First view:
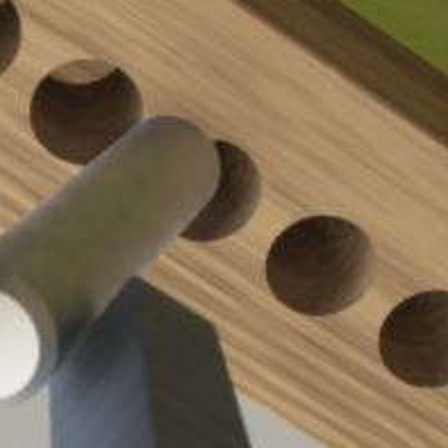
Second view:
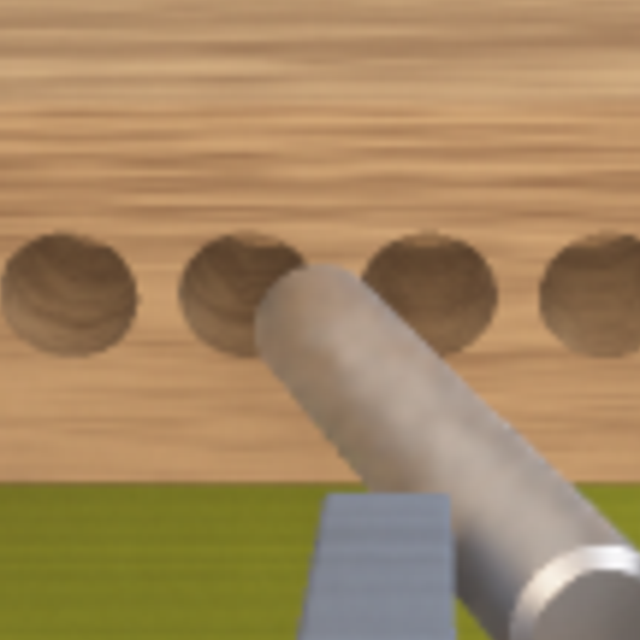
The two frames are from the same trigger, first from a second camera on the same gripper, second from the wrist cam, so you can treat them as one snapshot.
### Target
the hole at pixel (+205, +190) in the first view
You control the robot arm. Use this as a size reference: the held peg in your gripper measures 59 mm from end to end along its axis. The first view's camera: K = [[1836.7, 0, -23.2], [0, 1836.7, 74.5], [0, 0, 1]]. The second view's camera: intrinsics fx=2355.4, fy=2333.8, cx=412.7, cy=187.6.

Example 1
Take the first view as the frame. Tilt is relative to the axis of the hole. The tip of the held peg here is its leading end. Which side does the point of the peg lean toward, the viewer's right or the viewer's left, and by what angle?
The viewer's right, 16°
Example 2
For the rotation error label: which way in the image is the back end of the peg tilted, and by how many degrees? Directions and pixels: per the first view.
Left, 16°
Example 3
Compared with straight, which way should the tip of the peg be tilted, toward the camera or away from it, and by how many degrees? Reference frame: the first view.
Toward the camera, 13°
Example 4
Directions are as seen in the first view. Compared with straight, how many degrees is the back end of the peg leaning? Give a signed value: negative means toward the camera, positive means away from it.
-13°
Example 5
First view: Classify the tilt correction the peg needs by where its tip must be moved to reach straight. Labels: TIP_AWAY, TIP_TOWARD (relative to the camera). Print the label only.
TIP_TOWARD
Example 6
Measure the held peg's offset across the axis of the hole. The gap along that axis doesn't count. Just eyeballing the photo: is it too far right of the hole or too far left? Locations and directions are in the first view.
It's too far left.
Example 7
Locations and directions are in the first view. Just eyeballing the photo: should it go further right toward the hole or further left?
It should go further right.
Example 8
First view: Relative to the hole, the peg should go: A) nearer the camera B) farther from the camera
B
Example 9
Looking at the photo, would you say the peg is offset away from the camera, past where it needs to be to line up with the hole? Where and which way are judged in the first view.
No
